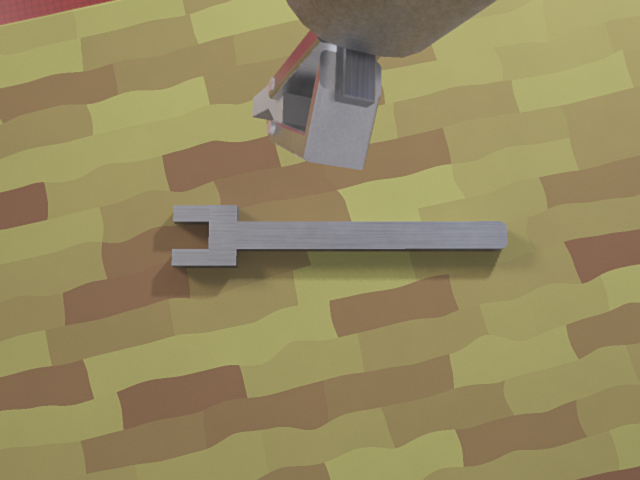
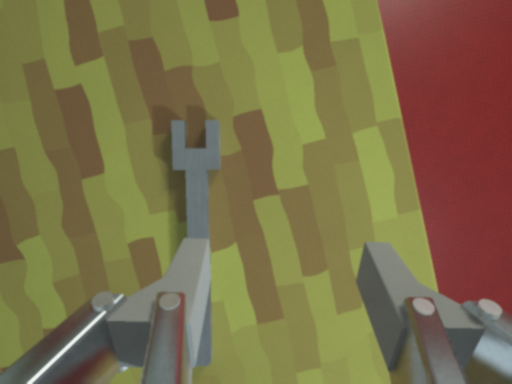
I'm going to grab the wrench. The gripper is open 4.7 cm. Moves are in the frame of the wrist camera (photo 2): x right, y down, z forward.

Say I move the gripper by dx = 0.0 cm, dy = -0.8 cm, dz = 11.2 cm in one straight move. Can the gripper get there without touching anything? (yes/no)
yes

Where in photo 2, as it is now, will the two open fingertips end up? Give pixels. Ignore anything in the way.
(233, 211) and (305, 213)
